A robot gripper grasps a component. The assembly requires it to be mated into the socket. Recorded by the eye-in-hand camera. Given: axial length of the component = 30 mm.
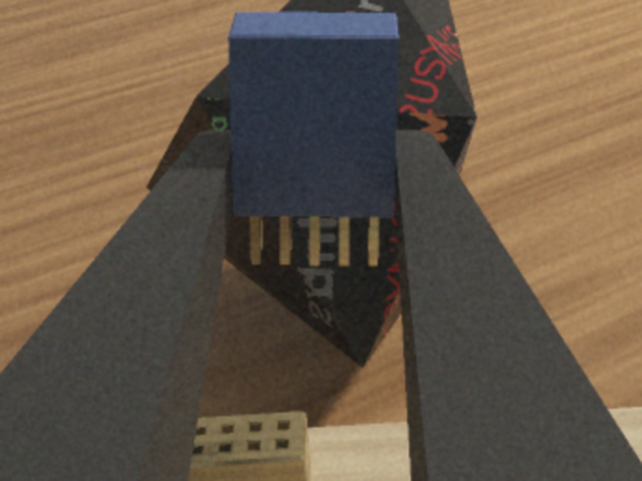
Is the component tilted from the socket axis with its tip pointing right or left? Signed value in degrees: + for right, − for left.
-4
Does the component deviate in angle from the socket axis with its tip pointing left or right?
Left
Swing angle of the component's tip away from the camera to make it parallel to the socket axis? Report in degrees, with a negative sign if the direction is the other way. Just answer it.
-1
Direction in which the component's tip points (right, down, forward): [-0.01, 0.93, 0.38]
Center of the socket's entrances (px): [225, 437]
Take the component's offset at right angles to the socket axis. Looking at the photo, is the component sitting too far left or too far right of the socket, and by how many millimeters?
Too far right, 13.2 mm
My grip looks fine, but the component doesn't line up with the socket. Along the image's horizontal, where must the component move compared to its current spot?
To the left of it.
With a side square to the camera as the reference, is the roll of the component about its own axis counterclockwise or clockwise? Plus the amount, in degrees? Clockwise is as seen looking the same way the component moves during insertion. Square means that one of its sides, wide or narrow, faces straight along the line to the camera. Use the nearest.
Clockwise, 2°
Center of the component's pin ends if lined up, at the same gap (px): [206, 288]
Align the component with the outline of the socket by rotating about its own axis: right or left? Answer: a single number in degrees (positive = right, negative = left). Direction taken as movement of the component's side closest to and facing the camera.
1
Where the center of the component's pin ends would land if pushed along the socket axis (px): [327, 401]
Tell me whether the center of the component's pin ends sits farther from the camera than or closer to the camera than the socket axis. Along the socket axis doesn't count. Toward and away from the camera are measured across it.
Farther
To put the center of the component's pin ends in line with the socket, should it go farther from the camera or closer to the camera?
Closer
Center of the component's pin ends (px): [315, 255]
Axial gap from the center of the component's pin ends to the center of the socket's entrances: 21.4 mm
